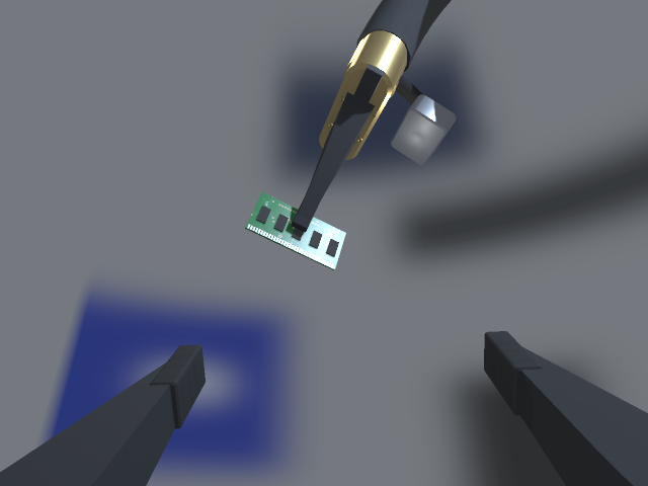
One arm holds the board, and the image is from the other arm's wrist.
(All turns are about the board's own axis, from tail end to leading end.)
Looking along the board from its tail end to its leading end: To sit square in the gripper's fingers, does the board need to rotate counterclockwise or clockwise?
clockwise

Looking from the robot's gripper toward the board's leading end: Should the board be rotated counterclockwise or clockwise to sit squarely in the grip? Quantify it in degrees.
5° clockwise
